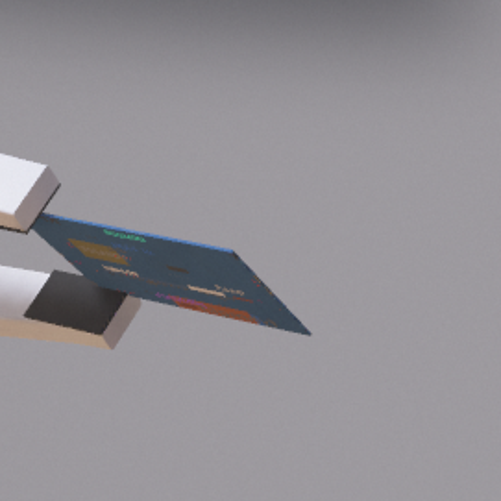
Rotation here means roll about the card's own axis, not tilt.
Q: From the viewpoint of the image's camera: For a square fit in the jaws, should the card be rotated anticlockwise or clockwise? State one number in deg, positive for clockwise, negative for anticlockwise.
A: 10.4

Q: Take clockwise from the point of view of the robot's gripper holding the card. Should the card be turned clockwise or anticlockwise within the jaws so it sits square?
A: Anticlockwise

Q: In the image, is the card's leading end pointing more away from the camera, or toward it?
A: Toward

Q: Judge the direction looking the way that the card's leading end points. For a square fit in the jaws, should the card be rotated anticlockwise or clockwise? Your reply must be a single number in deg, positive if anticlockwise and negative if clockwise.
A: 10.4
